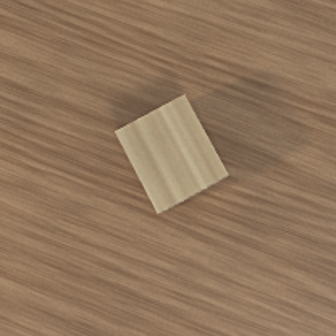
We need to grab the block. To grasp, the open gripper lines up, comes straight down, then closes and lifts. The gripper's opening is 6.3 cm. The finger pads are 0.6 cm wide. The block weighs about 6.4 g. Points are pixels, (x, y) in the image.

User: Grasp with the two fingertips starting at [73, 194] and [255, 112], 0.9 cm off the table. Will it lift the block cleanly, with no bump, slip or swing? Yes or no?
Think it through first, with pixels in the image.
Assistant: Way in: clear.
The fingers overlap it by 0.6 cm from their tips.
Width at the pads: 2.4 cm
Once gripped, the pads press on it head-on.
Weight: about 6.4 g
Center of mass: [173, 154], 0.1 cm horizontally from the middle of where it's gripped
The pads can hold that.
Answer: Yes
